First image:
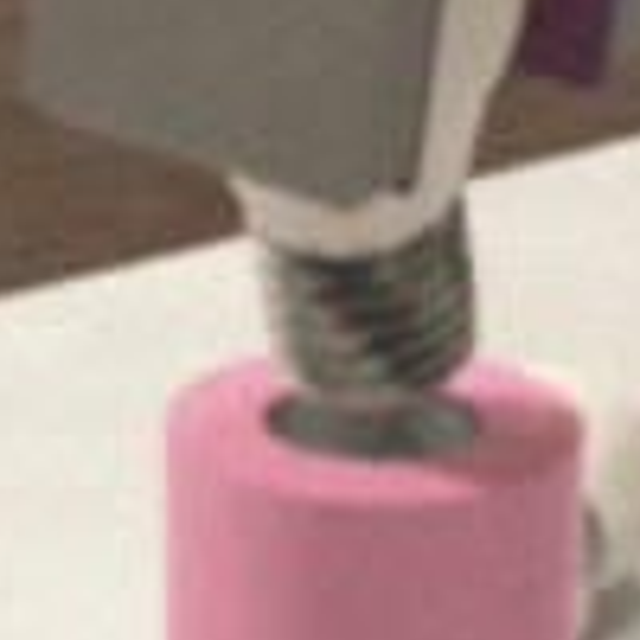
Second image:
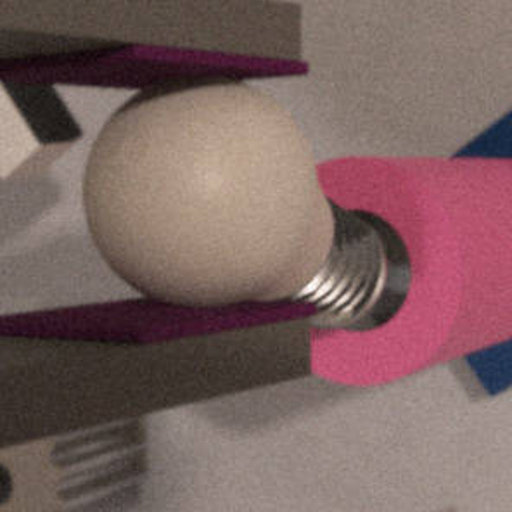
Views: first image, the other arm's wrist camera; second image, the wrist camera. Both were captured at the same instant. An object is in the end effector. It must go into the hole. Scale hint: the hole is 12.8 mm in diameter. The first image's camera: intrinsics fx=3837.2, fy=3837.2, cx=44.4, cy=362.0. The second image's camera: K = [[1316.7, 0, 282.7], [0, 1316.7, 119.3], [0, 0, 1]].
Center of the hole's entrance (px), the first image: [373, 419]
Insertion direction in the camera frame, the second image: [0.47, 0.03, 0.88]
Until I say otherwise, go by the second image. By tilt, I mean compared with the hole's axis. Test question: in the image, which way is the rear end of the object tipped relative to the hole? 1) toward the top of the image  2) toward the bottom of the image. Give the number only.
1
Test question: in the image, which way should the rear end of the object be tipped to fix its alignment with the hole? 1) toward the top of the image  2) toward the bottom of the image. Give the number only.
2
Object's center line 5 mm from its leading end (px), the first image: [366, 277]
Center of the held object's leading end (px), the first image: [375, 346]
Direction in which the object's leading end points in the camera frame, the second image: [0.50, 0.38, 0.78]
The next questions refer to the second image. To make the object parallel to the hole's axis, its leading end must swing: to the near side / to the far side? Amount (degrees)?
0°
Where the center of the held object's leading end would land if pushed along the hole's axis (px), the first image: [374, 418]
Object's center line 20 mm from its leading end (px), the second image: [231, 209]
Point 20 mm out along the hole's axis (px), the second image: [260, 285]
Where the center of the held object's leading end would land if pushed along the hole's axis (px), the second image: [354, 271]
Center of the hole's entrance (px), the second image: [354, 270]
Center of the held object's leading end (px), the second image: [336, 274]
